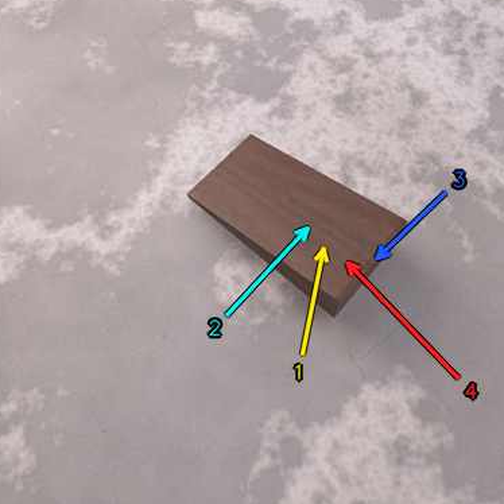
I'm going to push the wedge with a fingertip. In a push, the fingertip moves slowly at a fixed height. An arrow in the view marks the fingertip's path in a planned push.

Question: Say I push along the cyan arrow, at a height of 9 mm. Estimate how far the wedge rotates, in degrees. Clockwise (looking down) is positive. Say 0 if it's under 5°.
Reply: 0
